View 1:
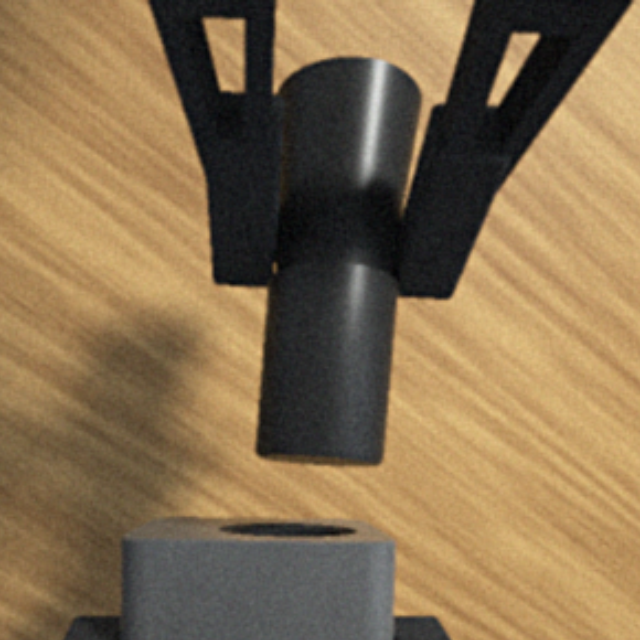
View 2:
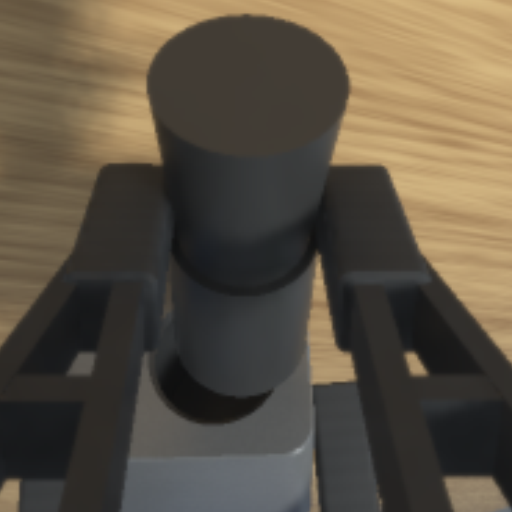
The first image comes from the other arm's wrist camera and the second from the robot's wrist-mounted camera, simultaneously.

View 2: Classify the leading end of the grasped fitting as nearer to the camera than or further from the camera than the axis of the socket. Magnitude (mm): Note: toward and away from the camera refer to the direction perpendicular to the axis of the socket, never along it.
2.6 mm nearer
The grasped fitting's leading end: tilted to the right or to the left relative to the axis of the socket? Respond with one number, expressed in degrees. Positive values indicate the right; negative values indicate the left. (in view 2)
-4.1
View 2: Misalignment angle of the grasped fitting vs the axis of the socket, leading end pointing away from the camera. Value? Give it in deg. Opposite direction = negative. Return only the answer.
-3.2
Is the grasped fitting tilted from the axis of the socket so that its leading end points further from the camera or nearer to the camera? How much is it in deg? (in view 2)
3.2° nearer
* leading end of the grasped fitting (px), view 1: (318, 461)
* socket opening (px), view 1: (287, 529)
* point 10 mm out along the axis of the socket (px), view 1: (288, 465)
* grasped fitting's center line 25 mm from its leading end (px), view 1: (331, 296)
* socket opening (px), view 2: (215, 354)
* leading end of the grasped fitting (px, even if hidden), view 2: (240, 335)
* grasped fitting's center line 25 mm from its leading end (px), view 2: (243, 235)
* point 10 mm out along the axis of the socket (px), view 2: (211, 325)
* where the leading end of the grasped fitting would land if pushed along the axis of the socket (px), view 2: (243, 365)
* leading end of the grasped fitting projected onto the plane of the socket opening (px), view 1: (316, 531)
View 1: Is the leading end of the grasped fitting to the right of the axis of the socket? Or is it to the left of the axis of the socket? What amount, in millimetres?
4.6 mm right
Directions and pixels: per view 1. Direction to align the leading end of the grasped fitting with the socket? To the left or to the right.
left
